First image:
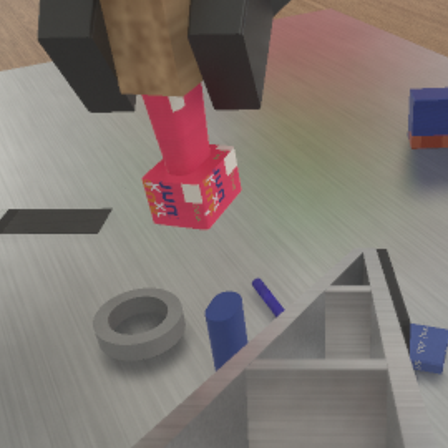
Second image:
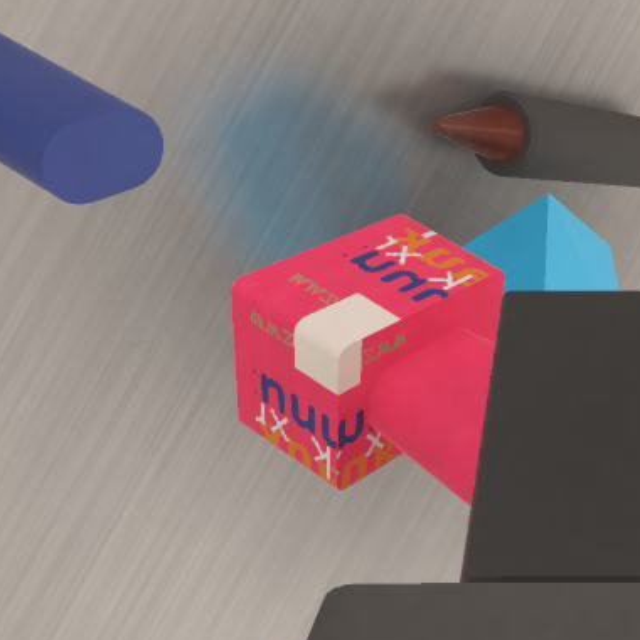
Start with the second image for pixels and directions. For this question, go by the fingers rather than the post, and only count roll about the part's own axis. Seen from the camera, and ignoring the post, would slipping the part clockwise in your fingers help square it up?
No
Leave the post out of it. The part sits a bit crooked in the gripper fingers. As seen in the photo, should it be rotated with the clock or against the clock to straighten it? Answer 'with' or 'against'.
against
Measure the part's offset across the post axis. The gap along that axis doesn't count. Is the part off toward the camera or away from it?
away
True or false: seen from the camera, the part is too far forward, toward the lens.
False
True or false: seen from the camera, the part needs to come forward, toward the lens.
True
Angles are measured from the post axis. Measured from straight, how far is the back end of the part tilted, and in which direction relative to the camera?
2°, away from the camera
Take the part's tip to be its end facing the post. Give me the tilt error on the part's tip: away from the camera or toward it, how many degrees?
Toward the camera, 2°
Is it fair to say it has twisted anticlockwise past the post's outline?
No
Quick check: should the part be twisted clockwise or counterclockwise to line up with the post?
counterclockwise
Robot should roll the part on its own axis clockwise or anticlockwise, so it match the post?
anticlockwise
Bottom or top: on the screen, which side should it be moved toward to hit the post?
top
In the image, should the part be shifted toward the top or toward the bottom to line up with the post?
Toward the top
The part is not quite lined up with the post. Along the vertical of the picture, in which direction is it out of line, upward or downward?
Downward
